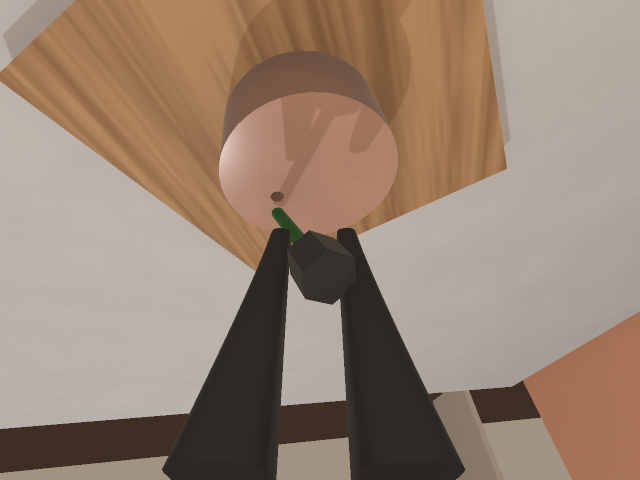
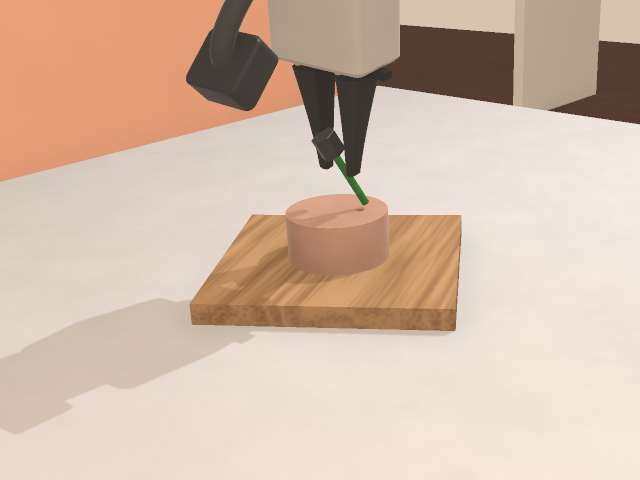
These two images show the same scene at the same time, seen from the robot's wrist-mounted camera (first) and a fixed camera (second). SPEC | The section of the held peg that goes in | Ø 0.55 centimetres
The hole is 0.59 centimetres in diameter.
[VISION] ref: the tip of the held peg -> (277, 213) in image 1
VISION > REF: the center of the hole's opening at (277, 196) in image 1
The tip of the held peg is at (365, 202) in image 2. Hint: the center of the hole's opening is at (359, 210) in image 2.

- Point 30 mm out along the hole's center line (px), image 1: (280, 250)
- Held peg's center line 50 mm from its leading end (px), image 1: (315, 260)
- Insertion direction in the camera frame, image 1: [-0.11, -0.75, 0.65]
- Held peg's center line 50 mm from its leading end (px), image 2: (331, 149)
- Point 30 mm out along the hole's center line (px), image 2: (358, 170)
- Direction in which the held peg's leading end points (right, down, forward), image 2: [0.50, 0.73, 0.47]
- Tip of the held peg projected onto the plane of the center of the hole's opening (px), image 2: (365, 207)
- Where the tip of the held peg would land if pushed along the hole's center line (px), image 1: (277, 207)
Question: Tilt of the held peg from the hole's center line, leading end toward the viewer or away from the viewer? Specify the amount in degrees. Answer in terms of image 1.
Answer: Away, 26 degrees
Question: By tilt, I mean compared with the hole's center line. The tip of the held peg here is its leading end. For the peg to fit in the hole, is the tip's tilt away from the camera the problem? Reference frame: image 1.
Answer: Yes
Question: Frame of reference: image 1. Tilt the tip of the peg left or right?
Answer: Right
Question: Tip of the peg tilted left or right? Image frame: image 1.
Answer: Left
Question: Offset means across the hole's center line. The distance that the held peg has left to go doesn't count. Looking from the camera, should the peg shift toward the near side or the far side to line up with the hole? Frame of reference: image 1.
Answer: Near side
